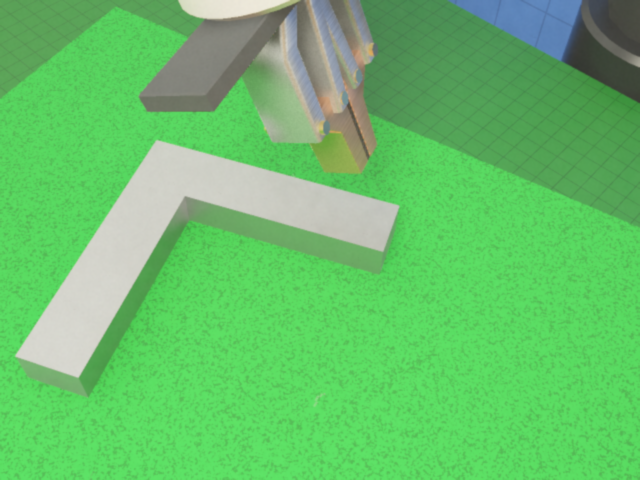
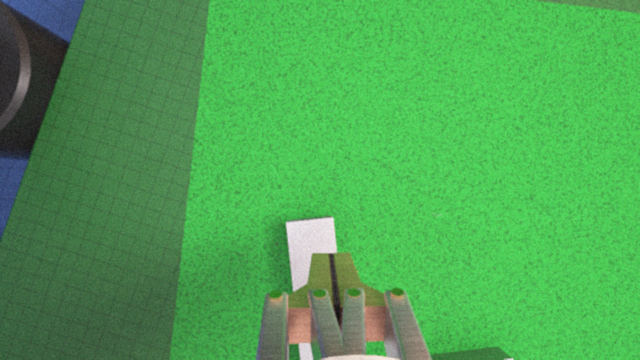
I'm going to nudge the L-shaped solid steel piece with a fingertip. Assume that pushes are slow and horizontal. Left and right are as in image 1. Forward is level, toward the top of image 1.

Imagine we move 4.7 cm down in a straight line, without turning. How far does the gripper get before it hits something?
About 3.9 cm
